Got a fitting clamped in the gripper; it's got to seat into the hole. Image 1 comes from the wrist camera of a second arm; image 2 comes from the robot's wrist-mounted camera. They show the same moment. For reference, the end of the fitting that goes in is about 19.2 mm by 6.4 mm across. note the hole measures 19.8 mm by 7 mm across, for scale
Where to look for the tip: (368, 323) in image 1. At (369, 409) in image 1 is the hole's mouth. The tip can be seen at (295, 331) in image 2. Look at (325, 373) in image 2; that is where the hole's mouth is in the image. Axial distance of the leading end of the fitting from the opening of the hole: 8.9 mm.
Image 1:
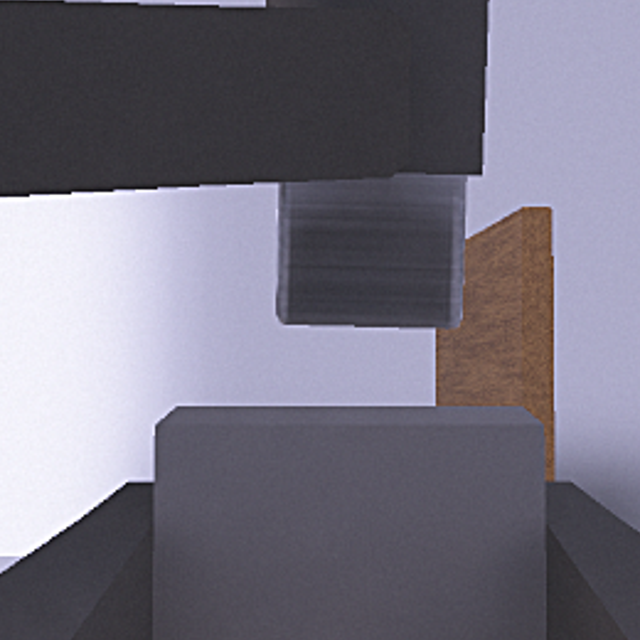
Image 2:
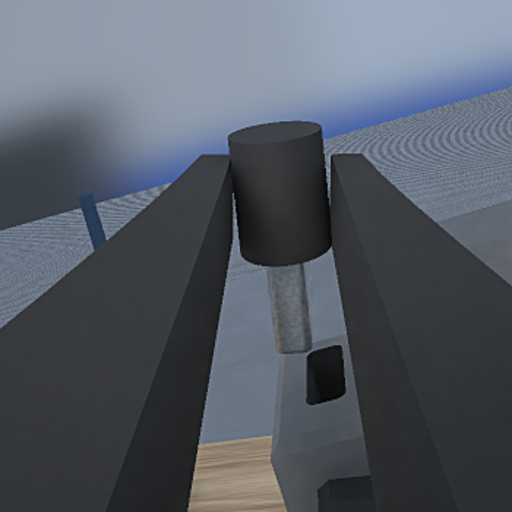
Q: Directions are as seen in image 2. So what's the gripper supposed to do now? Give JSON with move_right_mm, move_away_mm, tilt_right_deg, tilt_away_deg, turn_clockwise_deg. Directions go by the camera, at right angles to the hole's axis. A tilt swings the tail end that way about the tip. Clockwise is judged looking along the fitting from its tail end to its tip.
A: {"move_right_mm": 2.7, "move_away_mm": -0.3, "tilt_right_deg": -11, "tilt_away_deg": 0, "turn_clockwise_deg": -1}

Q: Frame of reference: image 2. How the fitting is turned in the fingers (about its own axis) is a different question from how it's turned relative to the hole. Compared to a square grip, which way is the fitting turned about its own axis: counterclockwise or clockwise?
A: Clockwise
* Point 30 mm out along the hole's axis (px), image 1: (369, 118)
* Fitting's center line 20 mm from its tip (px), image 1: (373, 129)
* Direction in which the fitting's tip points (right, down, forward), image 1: [-0.03, 0.99, 0.12]
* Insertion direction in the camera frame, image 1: [0.00, 1.00, -0.07]
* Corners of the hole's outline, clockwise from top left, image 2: (306, 352), (342, 343), (346, 396), (305, 407)
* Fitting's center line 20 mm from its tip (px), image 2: (284, 221)
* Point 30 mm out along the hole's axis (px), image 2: (275, 215)
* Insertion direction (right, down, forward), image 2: [0.29, 0.95, 0.11]
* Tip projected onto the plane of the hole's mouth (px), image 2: (310, 377)
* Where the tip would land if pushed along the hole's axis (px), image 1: (368, 409)
